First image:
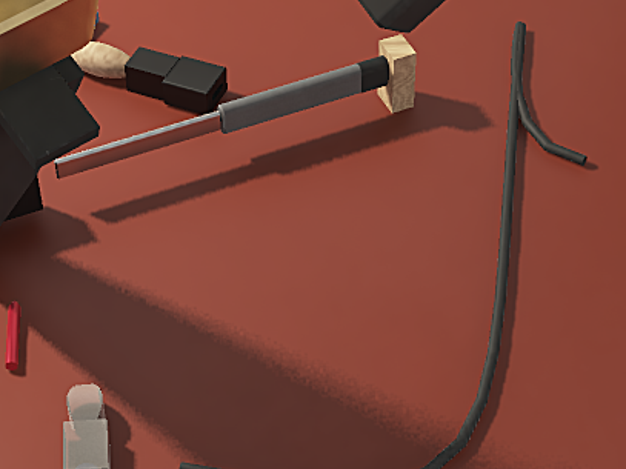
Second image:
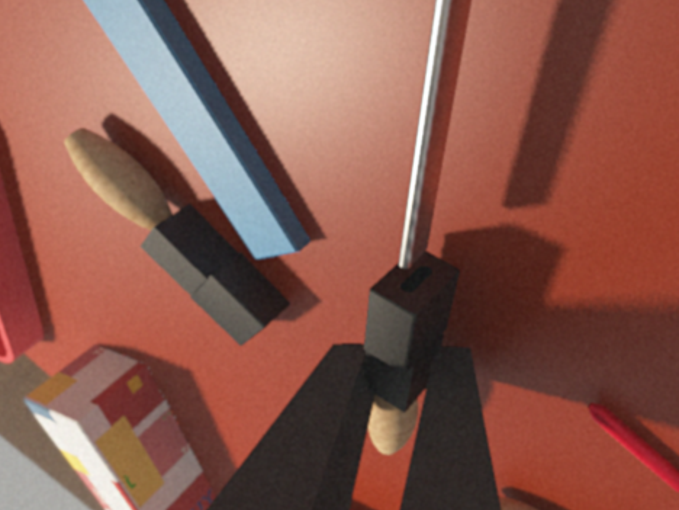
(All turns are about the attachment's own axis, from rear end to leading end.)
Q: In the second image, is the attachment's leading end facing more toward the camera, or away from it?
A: toward

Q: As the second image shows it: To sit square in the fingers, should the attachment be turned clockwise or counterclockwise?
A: counterclockwise
